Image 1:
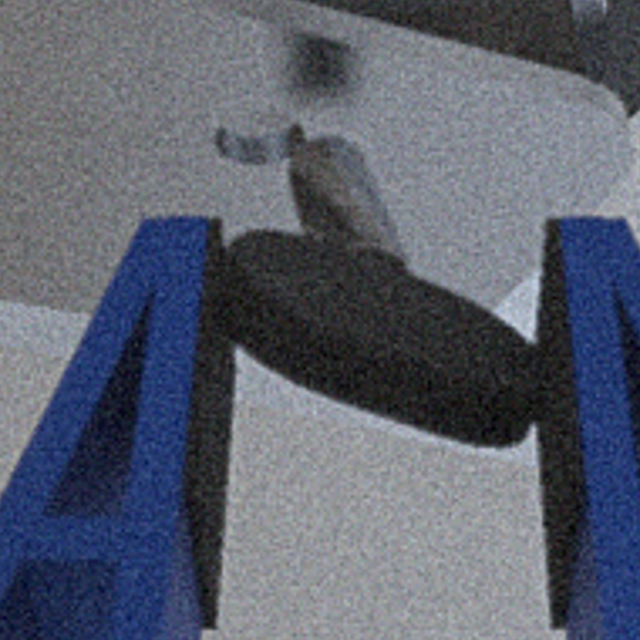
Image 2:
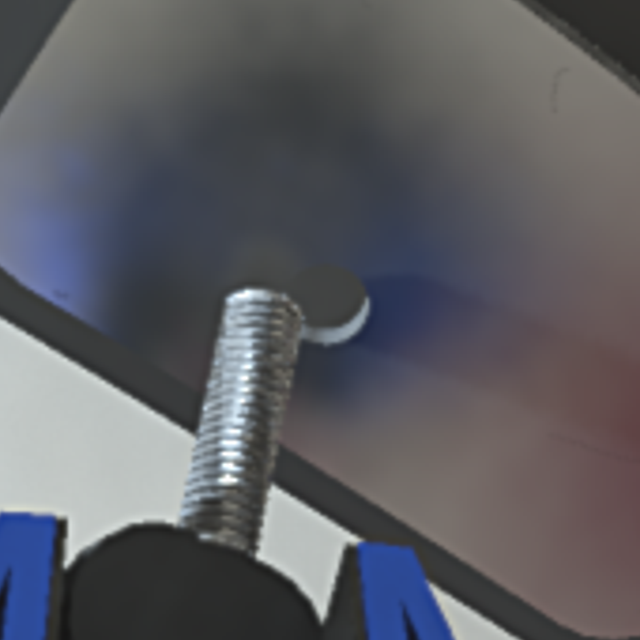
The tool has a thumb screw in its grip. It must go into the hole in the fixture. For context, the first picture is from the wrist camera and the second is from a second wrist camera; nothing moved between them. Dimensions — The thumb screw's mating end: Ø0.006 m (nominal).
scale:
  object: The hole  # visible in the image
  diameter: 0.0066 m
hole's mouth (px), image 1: (260,139)
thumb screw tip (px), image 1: (327,171)
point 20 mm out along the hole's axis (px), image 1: (274,382)
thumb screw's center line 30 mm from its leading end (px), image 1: (390,355)
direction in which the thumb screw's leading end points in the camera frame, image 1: [-0.15, -0.43, 0.89]
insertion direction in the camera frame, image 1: [-0.08, -0.86, 0.50]
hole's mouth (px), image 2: (325,304)
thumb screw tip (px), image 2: (264,310)
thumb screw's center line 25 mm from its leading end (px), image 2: (200,617)
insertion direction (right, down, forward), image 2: [0.06, -0.57, 0.82]
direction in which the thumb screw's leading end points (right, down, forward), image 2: [0.19, -0.92, 0.35]
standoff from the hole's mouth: 3.2 mm
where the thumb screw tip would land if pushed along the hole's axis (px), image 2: (265,294)
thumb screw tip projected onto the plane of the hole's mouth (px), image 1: (325,135)
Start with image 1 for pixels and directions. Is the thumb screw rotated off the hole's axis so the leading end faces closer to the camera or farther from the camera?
farther
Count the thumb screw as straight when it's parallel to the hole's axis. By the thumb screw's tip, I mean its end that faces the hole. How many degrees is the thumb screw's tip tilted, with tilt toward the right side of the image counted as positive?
-4°
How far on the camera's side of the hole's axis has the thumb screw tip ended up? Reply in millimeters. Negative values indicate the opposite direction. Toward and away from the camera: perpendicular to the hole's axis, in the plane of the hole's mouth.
-0.1
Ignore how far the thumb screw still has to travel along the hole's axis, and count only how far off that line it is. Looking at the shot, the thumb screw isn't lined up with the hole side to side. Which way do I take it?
Left
